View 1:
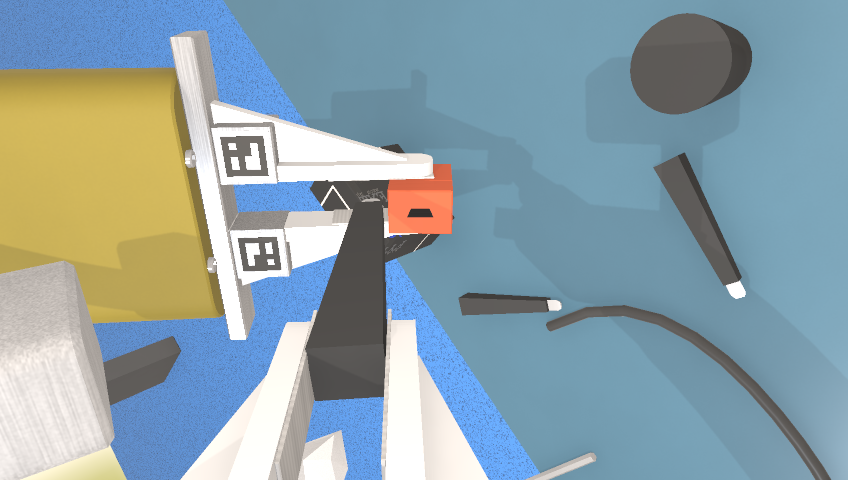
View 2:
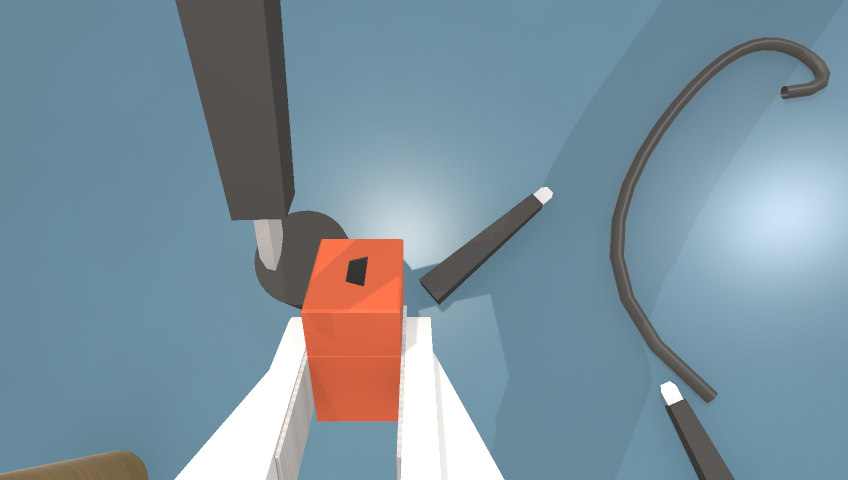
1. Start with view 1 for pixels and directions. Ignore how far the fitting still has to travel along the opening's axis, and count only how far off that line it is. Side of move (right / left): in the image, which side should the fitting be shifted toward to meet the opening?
Right
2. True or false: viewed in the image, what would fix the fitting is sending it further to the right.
True
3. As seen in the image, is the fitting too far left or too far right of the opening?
Too far left
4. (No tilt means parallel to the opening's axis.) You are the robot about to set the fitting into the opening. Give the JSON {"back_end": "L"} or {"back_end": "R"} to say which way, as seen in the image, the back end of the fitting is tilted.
{"back_end": "R"}
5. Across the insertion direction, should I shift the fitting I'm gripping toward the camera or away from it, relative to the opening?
I should shift it away from the camera.
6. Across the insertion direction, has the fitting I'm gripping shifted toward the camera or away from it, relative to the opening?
It has shifted toward the camera.
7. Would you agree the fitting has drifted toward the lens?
Yes
